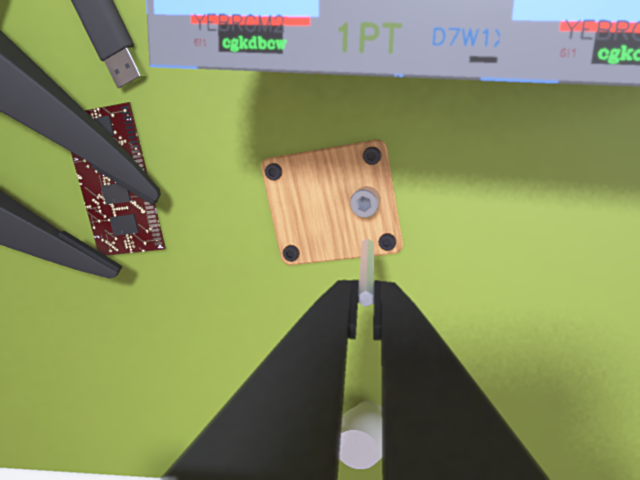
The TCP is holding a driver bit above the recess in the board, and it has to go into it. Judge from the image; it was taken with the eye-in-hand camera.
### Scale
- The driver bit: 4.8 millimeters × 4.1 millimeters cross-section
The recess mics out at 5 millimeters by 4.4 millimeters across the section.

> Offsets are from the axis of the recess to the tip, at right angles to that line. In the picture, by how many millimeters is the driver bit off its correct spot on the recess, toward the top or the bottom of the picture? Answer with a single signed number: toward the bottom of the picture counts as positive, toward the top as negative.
+8.2 mm

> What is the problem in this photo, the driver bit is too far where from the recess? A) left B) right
B

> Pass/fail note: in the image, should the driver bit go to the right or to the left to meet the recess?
To the left

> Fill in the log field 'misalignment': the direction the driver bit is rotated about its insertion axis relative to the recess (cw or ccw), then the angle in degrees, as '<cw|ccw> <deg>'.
cw 12

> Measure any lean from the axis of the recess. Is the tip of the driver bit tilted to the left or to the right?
The tip is tilted to the left.

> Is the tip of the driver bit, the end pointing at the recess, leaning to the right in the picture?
No

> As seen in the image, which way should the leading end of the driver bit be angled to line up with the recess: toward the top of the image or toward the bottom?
bottom

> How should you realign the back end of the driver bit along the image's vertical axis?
Tilt it up
